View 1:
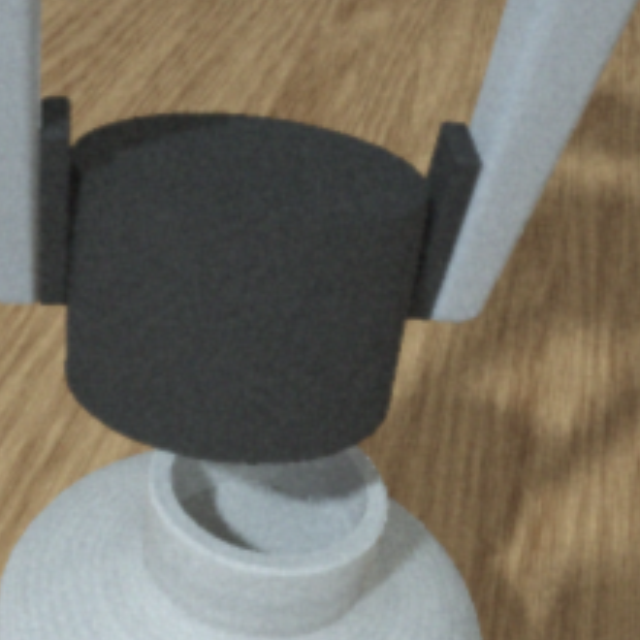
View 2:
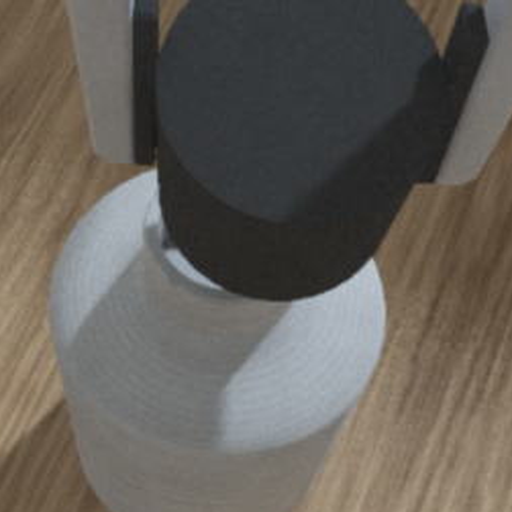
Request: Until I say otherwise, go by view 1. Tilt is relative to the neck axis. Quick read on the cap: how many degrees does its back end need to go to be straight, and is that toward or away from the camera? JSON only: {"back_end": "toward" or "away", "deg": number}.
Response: {"back_end": "toward", "deg": 10}
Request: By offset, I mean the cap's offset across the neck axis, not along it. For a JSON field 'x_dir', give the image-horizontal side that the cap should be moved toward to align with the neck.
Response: right
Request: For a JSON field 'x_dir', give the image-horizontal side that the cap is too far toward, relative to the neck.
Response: left
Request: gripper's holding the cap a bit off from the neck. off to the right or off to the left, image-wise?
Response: to the left
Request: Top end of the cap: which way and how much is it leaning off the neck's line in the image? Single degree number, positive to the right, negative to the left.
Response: -2°
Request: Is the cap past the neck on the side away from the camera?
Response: Yes
